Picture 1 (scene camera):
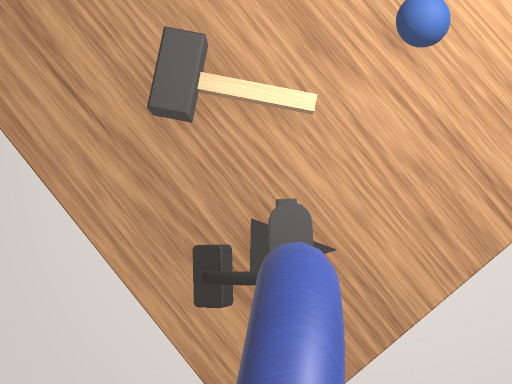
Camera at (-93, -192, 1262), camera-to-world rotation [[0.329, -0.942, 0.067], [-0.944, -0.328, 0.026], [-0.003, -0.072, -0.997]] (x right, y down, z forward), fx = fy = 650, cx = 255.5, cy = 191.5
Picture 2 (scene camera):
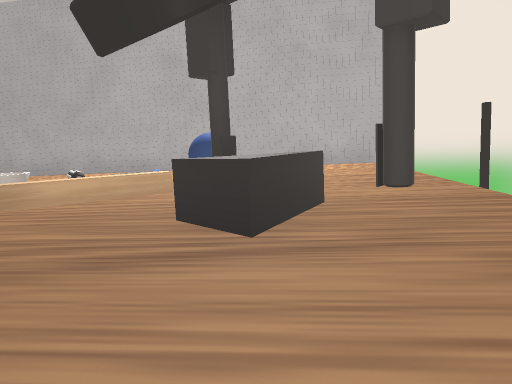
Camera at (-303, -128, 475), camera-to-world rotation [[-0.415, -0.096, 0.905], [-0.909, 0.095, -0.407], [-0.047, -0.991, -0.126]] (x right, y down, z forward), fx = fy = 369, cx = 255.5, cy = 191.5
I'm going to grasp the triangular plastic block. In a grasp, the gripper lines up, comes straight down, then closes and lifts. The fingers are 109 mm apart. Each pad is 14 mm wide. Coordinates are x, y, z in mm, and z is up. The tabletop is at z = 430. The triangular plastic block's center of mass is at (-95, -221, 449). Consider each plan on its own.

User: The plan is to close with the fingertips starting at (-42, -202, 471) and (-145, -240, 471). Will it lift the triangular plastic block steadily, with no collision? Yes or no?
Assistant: No

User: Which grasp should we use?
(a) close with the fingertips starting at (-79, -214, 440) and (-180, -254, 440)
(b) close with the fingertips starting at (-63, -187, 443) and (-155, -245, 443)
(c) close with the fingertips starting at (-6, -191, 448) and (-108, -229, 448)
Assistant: (b)

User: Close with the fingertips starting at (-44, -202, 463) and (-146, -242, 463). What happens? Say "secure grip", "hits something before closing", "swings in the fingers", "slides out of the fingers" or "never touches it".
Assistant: secure grip

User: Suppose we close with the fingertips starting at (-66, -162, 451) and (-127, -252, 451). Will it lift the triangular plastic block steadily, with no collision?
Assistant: Yes.

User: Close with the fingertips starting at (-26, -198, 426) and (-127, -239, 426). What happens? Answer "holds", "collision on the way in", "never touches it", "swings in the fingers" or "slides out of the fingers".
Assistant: collision on the way in

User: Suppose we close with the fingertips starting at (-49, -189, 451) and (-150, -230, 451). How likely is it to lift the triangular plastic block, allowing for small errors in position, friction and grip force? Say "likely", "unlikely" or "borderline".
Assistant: likely
